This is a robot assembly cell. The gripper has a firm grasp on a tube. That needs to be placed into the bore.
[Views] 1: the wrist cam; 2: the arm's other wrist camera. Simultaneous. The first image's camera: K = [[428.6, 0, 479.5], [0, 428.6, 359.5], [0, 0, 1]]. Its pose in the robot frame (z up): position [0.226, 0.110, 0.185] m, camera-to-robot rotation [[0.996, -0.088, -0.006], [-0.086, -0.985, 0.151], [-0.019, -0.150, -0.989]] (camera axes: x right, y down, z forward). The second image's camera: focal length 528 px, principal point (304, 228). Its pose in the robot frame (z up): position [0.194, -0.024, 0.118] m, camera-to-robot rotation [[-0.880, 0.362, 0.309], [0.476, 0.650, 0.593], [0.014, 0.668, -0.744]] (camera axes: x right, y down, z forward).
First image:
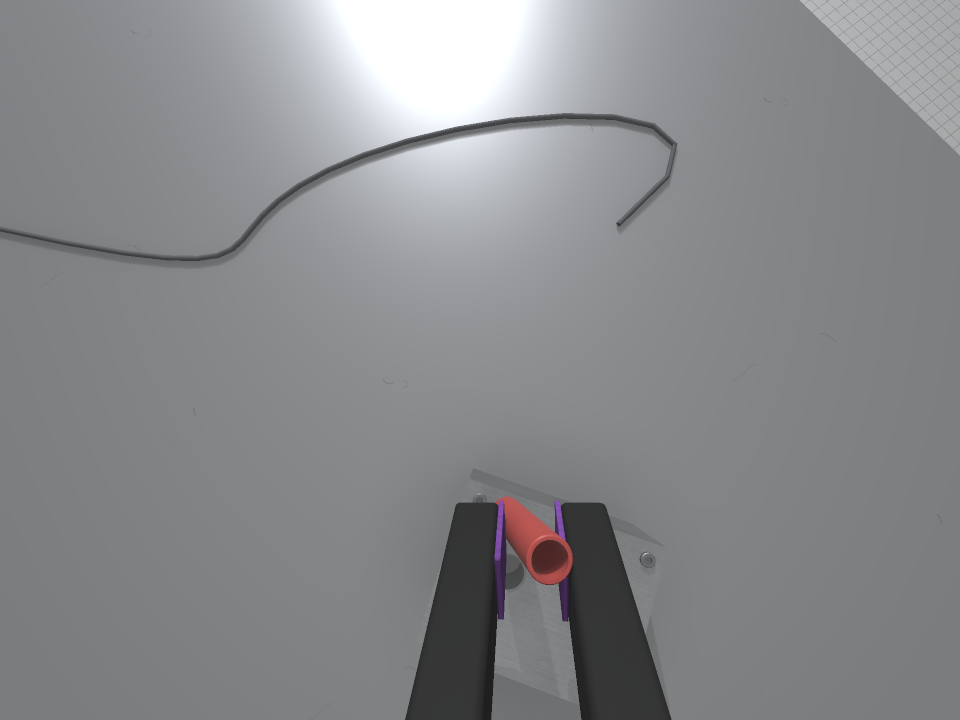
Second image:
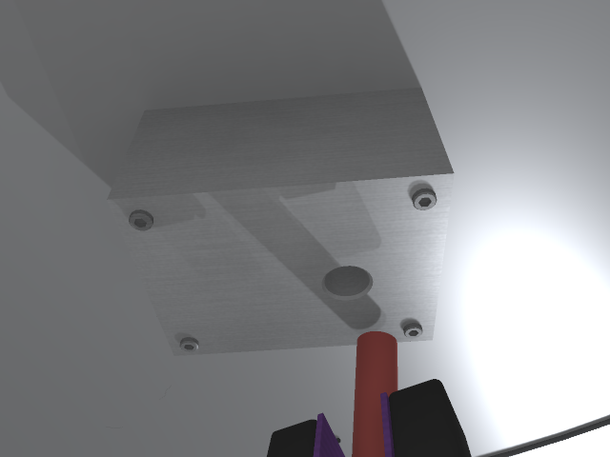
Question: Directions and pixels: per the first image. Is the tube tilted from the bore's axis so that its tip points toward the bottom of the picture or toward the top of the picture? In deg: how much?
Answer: 0°
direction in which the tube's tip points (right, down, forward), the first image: [-0.12, 0.15, 0.98]

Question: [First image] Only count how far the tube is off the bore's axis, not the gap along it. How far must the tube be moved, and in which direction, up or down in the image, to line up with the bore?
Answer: 19.7 mm down

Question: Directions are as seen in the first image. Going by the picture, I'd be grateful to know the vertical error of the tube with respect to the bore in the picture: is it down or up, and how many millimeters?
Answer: Up, 19.7 mm
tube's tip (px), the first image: (506, 512)
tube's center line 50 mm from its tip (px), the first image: (548, 558)
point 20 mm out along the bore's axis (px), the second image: (354, 356)
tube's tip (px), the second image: (376, 342)

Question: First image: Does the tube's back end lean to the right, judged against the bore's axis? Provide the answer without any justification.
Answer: yes

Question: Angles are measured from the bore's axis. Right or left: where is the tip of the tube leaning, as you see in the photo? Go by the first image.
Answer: left
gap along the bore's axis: 3.7 mm
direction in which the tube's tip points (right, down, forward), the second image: [0.11, -0.71, 0.70]
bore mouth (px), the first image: (508, 572)
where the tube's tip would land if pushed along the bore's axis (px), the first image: (506, 510)

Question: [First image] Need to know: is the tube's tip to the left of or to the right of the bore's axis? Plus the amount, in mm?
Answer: left, 0.3 mm
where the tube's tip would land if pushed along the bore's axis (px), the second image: (375, 330)
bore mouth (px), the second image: (347, 283)

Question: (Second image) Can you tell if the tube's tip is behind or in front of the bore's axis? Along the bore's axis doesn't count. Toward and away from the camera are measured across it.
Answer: behind

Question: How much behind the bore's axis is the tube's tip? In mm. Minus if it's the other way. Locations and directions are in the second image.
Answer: +18.9
